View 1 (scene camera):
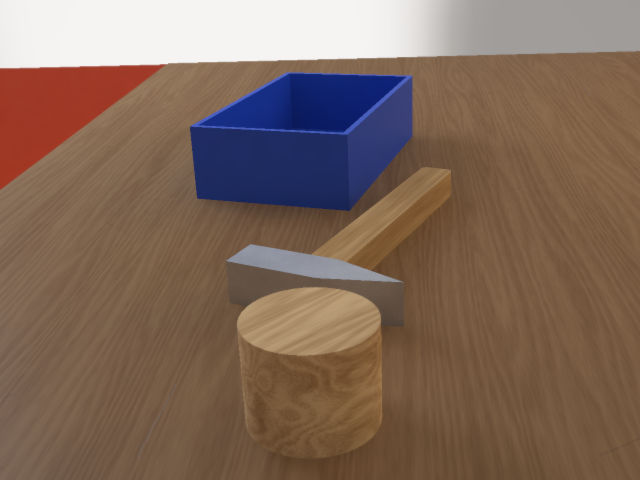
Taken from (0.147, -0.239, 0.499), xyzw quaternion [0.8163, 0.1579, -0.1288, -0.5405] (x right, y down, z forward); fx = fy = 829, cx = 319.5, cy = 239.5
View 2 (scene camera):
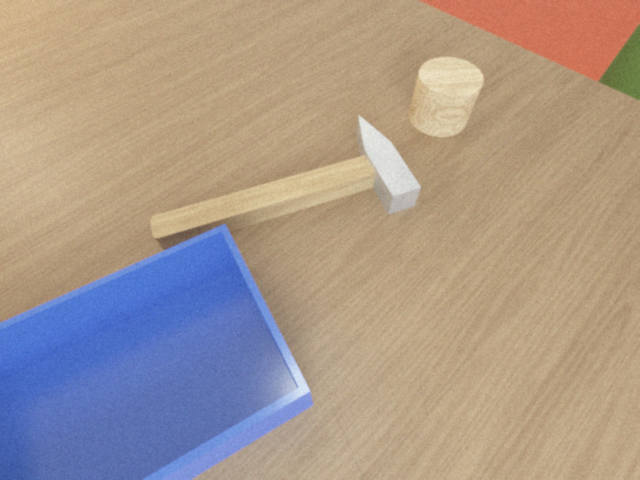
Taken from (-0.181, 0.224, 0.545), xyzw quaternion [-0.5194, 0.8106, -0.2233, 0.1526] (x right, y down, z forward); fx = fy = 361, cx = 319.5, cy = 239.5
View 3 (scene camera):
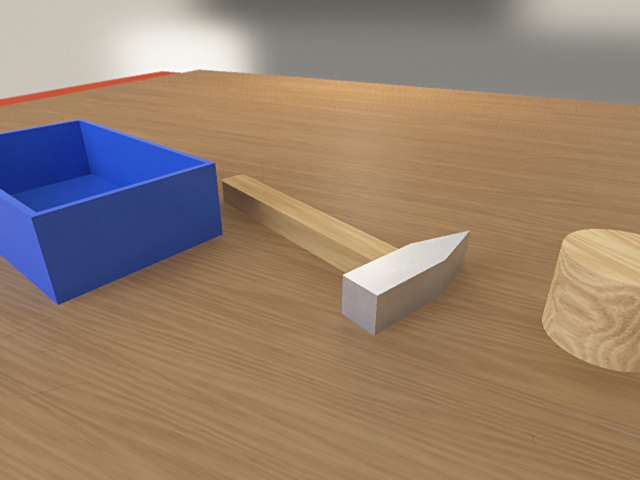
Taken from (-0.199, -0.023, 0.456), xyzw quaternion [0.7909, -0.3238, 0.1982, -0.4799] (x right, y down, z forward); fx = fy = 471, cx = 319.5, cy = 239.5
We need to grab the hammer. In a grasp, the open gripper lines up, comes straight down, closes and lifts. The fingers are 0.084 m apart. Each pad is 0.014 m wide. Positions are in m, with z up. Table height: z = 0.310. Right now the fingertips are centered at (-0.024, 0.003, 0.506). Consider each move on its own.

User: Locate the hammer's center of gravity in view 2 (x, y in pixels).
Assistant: (371, 171)

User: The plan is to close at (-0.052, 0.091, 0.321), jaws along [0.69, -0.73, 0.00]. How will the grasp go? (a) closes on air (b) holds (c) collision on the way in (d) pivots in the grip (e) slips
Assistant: e

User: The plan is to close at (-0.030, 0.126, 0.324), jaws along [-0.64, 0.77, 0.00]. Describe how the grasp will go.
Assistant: A finger hits the hammer on the way in.

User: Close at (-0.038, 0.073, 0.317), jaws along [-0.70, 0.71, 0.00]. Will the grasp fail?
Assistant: Yes

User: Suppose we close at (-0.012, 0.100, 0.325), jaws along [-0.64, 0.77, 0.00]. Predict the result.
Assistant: It's held firmly, and lifts cleanly.
